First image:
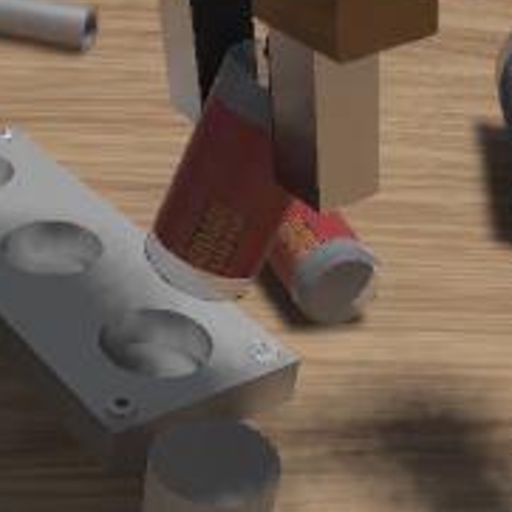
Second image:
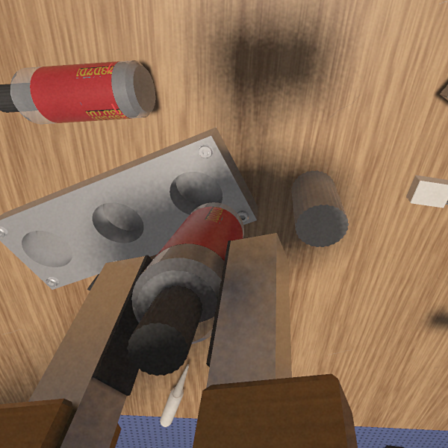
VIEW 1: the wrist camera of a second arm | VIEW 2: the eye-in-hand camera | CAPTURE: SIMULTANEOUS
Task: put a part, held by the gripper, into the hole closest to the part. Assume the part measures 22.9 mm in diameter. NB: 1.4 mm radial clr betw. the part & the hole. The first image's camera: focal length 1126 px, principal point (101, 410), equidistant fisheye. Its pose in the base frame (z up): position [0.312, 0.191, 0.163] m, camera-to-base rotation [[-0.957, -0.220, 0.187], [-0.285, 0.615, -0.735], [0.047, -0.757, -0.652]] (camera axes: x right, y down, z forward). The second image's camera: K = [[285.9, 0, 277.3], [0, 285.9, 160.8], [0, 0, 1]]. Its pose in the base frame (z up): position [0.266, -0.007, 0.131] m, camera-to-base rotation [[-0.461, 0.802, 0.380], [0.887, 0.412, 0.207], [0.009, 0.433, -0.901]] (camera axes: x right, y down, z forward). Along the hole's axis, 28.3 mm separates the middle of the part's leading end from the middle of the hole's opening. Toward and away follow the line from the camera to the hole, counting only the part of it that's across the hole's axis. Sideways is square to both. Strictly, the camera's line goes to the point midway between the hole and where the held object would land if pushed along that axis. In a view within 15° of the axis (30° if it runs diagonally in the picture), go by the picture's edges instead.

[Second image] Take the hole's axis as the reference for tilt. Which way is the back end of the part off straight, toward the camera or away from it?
Toward the camera, by 16°.
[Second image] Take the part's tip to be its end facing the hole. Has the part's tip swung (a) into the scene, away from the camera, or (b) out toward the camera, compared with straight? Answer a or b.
a
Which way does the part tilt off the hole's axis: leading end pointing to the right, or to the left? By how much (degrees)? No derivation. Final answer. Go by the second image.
5 degrees right
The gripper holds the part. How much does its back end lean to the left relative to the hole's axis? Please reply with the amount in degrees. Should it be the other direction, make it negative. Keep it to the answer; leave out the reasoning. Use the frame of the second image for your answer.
+5
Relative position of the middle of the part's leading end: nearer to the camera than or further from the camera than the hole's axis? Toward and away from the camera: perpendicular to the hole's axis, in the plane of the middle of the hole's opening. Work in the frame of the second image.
Nearer
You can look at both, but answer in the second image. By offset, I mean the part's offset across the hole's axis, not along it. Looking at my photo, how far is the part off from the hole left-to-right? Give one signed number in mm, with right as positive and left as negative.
+13 mm
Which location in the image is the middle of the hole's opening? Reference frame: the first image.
(156, 341)
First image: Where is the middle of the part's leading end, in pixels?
(194, 273)
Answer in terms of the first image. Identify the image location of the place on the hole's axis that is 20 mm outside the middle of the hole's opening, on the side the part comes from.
(163, 267)
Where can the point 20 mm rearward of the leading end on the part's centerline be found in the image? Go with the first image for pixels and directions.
(233, 189)
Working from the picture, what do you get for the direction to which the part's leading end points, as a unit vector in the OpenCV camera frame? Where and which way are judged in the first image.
[-0.33, 0.74, 0.59]
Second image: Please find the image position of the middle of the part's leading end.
(215, 228)
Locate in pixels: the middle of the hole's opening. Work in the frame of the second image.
(196, 194)
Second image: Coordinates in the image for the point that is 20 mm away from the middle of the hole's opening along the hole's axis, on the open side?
(184, 220)
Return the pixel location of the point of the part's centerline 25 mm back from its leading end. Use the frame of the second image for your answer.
(200, 260)
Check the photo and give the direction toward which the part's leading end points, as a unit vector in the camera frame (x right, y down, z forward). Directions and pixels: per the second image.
[-0.03, -0.15, 0.99]
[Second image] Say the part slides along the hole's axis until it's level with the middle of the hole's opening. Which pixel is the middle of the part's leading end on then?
(226, 191)
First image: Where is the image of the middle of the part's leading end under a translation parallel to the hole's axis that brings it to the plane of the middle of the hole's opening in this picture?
(181, 382)
